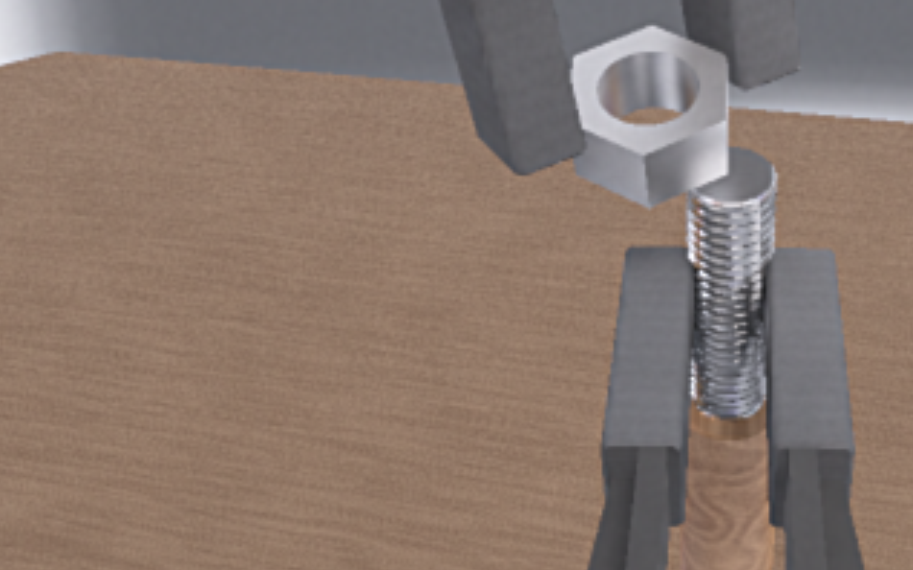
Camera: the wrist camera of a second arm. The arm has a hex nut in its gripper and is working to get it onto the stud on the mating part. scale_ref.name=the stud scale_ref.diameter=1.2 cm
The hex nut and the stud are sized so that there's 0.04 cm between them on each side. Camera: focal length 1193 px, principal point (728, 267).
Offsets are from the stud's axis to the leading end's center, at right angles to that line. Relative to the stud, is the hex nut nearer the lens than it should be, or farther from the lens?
Farther

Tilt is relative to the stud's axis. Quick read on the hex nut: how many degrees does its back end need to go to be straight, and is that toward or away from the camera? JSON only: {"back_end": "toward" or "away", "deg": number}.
{"back_end": "away", "deg": 7}

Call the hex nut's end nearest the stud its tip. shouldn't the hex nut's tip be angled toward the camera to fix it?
yes

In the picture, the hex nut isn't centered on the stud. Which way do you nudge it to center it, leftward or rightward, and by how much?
Rightward, 10.0 mm

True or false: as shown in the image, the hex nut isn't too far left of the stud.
False
